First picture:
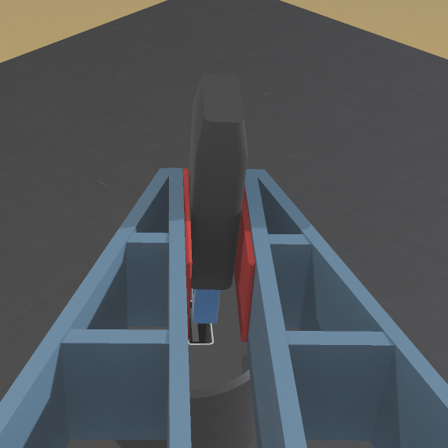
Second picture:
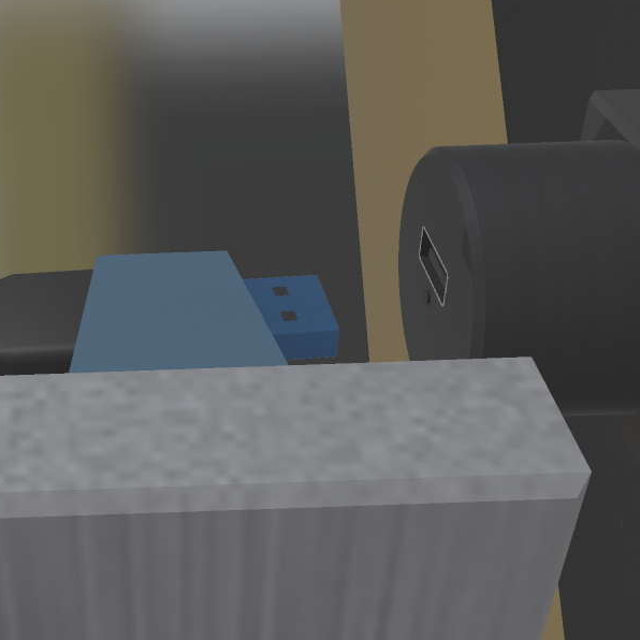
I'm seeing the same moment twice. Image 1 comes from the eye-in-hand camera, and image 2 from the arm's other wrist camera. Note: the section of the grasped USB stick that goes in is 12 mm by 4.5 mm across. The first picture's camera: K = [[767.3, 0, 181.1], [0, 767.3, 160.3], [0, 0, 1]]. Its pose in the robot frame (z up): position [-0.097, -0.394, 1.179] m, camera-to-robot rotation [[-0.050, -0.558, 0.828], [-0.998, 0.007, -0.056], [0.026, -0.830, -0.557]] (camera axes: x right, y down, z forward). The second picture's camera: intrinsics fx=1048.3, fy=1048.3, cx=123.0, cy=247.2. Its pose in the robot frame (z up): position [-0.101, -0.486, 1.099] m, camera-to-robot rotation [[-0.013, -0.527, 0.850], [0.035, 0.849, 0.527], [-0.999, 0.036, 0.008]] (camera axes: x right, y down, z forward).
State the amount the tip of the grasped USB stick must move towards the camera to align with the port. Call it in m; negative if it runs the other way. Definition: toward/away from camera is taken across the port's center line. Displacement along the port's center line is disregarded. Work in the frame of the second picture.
-0.0080

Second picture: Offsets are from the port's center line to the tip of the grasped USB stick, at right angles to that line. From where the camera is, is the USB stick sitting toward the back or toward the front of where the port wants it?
front

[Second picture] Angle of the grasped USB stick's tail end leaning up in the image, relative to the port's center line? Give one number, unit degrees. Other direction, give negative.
-2

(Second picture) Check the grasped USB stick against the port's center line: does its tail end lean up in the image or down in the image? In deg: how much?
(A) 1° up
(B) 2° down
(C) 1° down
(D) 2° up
B

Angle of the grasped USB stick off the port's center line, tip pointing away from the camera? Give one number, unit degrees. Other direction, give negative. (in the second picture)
4
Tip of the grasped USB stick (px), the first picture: [203, 299]
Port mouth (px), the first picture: [198, 321]
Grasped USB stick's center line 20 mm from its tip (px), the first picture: [210, 222]
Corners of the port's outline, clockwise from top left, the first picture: [185, 301], [207, 301], [212, 343], [189, 343]
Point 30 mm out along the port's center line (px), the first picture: [204, 210]
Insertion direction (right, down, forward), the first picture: [-0.03, 0.83, 0.56]
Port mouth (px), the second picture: [433, 265]
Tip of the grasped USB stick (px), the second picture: [327, 314]
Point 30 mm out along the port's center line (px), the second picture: [214, 273]
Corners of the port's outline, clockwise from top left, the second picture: [423, 227], [447, 275], [443, 305], [419, 256]
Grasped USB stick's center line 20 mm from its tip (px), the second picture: [173, 324]
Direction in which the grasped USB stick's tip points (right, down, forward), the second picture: [1.00, -0.06, 0.06]
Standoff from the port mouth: 0.0162 m
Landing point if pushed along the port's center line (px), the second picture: [453, 309]
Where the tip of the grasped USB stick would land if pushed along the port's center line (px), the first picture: [200, 357]
